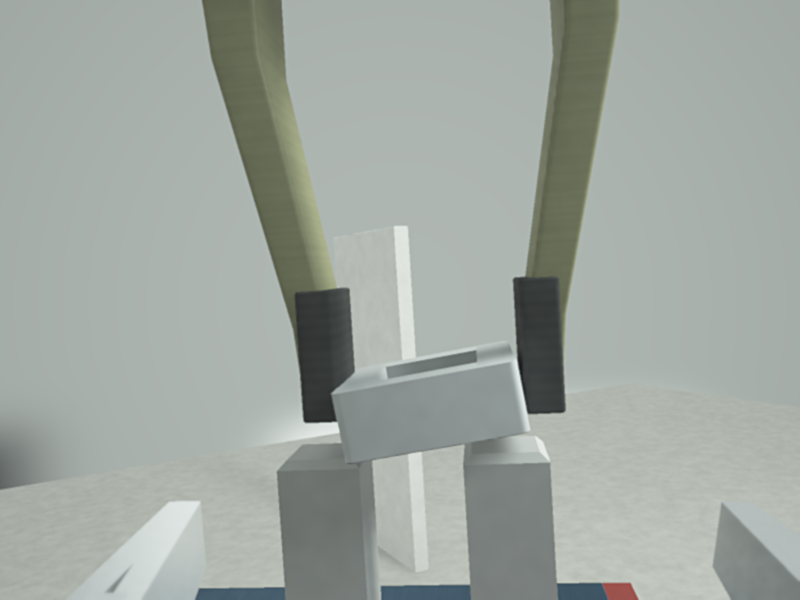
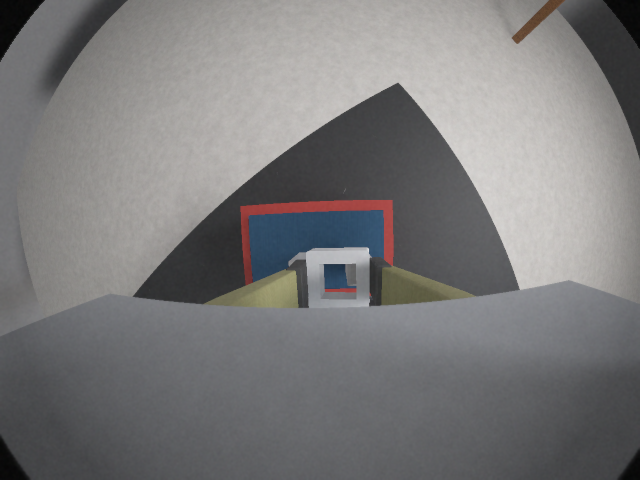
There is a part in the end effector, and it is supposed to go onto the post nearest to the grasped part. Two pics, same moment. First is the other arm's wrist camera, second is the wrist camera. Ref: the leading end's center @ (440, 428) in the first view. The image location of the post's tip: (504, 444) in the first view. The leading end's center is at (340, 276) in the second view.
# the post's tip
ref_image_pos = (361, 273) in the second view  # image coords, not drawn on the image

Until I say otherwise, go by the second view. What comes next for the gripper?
Swing the part's back end 8 deg right, pivoting on its leading end. Move the part 15 mm right. Then guide it straight on.
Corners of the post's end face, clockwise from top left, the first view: (471, 438), (534, 435), (540, 451), (471, 454)
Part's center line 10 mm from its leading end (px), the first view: (432, 388)
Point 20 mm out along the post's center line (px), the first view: (499, 363)
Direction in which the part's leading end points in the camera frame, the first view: [0.20, 0.98, 0.03]
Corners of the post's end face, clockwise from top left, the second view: (350, 263), (371, 262), (371, 283), (350, 284)
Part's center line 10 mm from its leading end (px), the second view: (338, 279)
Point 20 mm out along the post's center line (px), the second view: (364, 280)
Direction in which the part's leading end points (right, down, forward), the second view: [0.19, -0.12, 0.97]
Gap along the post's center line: 5 mm
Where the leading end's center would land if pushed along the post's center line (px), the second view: (340, 274)
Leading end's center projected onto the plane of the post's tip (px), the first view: (441, 447)
